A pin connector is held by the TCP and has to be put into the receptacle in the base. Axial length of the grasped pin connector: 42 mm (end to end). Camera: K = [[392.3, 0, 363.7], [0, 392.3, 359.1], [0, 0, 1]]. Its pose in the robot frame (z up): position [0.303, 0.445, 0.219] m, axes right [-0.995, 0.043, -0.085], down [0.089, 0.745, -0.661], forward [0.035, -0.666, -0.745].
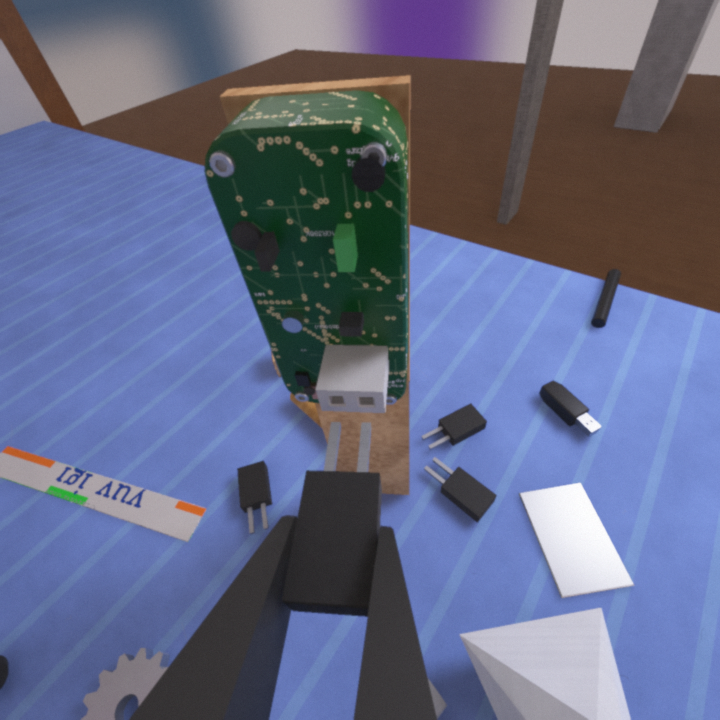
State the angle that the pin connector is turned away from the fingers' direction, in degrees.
7°
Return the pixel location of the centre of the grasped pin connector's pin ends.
[351, 424]
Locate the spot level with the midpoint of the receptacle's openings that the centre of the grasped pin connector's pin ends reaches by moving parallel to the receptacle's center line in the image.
[353, 407]
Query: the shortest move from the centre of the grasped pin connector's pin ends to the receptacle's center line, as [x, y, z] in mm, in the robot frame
[0.4, -0.1, 2.6]
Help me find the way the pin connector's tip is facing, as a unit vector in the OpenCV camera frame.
[0.08, -0.75, 0.66]
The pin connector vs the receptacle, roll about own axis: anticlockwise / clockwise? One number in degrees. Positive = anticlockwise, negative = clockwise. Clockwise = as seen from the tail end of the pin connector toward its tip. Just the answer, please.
0
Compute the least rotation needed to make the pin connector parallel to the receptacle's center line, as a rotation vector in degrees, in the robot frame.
[0, 0, -2]
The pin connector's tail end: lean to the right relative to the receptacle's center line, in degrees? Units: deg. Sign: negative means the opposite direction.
+1
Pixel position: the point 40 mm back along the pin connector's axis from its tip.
[331, 601]
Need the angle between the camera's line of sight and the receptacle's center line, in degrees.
56°
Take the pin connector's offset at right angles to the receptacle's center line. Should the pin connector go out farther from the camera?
No
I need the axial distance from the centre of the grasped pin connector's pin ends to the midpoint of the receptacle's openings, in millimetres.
5.5 mm
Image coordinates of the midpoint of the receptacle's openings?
[351, 401]
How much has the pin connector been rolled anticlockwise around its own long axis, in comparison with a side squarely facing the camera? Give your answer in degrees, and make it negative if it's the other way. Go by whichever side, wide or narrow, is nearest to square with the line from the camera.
+10
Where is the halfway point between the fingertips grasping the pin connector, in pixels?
[340, 531]
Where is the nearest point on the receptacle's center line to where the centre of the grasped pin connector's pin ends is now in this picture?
[348, 419]
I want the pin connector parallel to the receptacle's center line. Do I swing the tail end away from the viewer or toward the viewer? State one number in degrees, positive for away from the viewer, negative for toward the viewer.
+1
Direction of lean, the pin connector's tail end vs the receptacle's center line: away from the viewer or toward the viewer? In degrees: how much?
Toward, 1°
